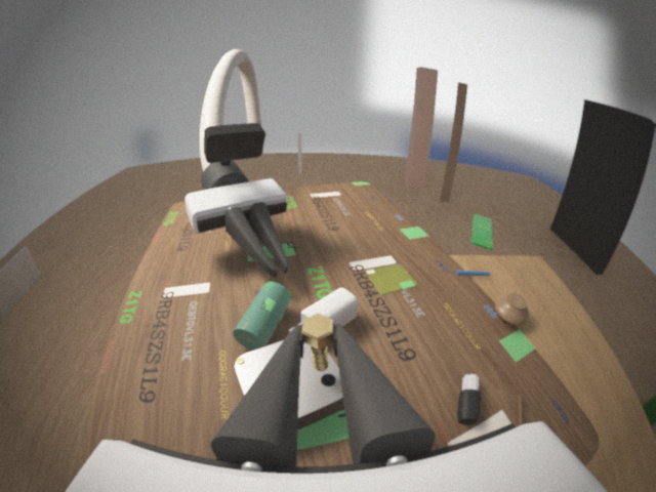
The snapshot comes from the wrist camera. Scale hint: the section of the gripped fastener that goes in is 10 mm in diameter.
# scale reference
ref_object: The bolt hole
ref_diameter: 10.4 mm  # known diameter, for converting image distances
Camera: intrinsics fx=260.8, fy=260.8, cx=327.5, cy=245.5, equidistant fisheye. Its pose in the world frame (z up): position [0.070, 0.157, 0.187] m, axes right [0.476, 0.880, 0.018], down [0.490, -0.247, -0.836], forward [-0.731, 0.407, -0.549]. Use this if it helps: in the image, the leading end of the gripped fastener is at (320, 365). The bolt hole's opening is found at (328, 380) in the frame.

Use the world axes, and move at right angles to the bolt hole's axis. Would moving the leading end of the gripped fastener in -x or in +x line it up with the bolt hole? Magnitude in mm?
+x, 6.6 mm
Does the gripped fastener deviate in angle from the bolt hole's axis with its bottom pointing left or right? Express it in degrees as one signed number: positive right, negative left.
2
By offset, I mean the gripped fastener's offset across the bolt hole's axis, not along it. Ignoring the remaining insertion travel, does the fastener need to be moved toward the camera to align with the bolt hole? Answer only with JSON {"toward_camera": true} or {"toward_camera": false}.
{"toward_camera": true}
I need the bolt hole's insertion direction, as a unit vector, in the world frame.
[0.00, 0.00, -1.00]
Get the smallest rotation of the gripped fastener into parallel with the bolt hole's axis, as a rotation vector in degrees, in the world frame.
[-3, -1, 0]
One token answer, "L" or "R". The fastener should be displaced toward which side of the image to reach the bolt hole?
R
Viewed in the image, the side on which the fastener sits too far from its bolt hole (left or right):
Left
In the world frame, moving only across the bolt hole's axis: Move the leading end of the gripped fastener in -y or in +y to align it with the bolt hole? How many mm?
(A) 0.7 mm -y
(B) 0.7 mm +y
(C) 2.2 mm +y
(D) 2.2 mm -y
C
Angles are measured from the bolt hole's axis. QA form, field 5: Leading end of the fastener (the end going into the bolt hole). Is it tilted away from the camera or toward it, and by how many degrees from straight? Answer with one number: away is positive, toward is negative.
2°
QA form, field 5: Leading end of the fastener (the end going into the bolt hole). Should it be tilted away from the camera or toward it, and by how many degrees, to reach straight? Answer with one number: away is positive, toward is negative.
-2°
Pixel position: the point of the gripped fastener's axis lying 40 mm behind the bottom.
(317, 329)
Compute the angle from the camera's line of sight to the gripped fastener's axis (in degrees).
28°
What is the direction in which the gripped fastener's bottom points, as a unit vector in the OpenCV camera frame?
[0.02, 0.82, 0.58]
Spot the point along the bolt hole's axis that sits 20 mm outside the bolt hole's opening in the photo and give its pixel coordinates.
(329, 365)
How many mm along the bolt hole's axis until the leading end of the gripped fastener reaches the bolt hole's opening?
11.6 mm
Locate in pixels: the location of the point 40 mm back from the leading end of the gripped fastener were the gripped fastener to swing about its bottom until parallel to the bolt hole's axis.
(320, 327)
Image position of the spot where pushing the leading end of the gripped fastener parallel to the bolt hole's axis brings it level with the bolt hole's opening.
(320, 373)
